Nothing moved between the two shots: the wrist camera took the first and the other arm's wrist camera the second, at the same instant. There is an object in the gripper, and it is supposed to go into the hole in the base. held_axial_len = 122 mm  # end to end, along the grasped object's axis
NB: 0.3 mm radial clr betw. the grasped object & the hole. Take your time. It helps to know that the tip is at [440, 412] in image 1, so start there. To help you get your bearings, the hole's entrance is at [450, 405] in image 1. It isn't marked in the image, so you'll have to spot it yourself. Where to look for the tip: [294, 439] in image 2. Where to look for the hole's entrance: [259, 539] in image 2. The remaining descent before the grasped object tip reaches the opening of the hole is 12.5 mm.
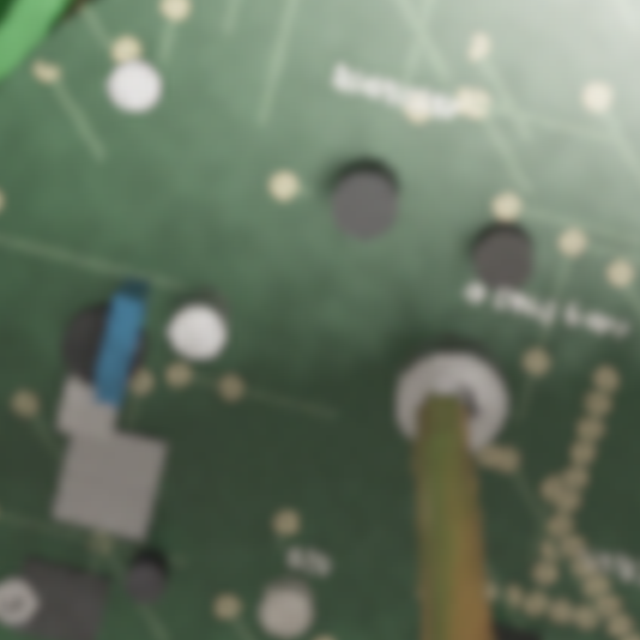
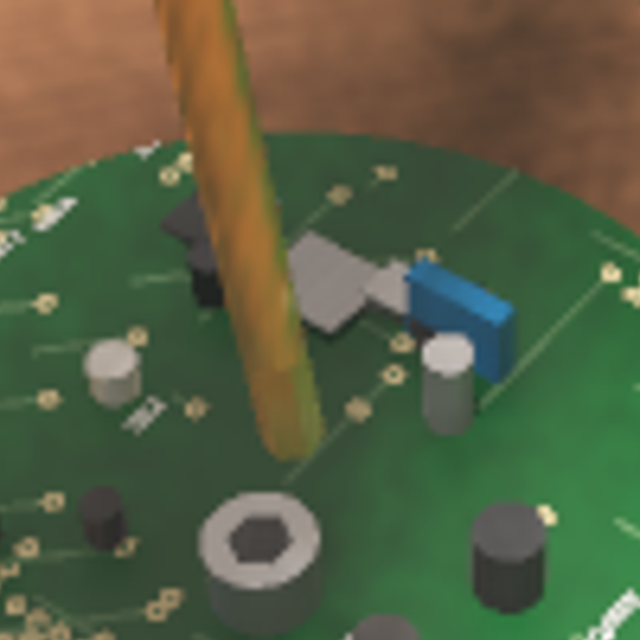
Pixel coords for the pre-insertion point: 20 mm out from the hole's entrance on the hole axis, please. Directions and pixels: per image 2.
[236, 367]

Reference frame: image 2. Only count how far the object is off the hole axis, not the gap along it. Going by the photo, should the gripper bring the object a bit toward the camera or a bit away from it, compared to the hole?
A bit away from the camera, 1.0 mm.

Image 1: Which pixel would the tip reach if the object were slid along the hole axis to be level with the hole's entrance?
[440, 366]

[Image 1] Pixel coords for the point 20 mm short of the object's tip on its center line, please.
[448, 515]

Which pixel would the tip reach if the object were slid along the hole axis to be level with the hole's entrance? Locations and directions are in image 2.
[305, 543]

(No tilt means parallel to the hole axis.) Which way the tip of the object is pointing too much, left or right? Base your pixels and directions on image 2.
It points too much to the right.

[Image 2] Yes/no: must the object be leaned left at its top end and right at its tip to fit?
no

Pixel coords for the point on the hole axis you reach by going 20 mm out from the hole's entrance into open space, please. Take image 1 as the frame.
[451, 483]

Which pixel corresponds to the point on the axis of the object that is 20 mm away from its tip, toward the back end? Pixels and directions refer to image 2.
[249, 247]
